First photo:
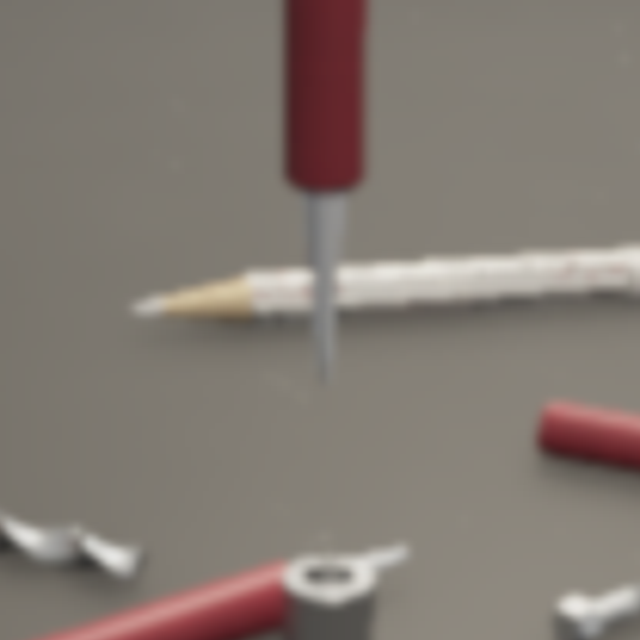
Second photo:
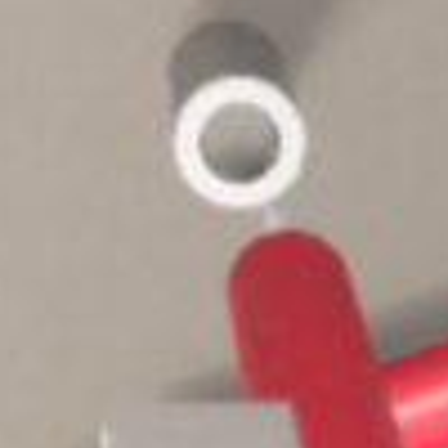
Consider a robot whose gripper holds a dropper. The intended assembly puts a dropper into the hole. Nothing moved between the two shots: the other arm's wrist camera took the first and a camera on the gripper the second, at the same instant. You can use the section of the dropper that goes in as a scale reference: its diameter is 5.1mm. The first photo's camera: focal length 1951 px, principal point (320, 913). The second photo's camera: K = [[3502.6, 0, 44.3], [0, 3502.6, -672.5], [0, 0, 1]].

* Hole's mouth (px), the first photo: (329, 575)
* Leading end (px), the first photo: (324, 382)
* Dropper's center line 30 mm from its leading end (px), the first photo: (324, 107)
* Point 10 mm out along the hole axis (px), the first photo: (329, 498)
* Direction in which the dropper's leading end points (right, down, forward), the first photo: [0.00, 0.82, 0.57]
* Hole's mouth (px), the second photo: (240, 143)
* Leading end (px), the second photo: (268, 211)
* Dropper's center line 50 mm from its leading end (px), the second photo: (318, 408)
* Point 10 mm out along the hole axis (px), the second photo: (246, 170)
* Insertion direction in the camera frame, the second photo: [0.00, 0.00, 1.00]
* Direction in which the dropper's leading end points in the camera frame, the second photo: [0.00, 0.00, 1.00]
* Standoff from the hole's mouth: 25 mm
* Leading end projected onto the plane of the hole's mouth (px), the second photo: (251, 139)
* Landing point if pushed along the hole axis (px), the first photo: (322, 577)

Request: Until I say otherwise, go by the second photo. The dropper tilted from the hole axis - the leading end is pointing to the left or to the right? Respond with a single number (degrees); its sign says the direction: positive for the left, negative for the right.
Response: 0

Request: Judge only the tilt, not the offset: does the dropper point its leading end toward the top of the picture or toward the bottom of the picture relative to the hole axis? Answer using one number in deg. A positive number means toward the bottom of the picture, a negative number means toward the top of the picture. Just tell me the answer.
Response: 0

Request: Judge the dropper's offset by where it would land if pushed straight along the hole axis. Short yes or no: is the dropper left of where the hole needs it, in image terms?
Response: No

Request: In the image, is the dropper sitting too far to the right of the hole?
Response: Yes
